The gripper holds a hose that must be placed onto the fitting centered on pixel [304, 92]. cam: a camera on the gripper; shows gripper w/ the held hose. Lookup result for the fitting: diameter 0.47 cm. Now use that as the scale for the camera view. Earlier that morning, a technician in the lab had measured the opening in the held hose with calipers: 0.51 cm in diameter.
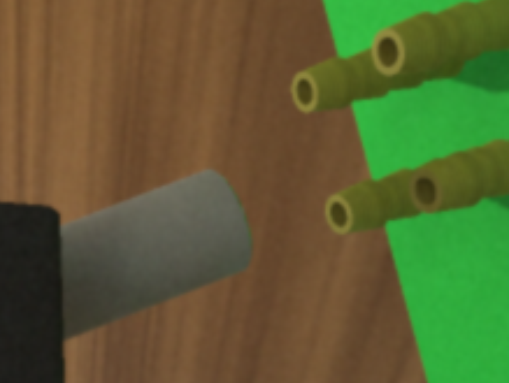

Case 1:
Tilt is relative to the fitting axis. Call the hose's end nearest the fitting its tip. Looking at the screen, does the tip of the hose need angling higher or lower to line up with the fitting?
Lower
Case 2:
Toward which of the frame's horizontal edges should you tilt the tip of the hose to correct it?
Toward the bottom edge
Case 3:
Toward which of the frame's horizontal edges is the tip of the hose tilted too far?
Toward the top edge
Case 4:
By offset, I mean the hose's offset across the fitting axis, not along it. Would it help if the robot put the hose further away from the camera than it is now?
Yes
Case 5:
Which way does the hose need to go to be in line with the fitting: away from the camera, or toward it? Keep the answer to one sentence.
It needs to go away from the camera.
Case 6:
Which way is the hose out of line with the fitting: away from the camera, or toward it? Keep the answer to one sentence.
It is out of line toward the camera.
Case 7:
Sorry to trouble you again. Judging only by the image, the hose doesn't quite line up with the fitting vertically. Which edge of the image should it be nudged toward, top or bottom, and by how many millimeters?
Top, 8.6 mm
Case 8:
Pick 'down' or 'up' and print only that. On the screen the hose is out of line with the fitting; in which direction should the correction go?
up
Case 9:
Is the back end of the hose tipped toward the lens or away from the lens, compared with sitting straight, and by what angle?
Away from the lens, 10.4°
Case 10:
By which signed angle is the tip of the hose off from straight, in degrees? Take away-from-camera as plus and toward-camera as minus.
-10.4°
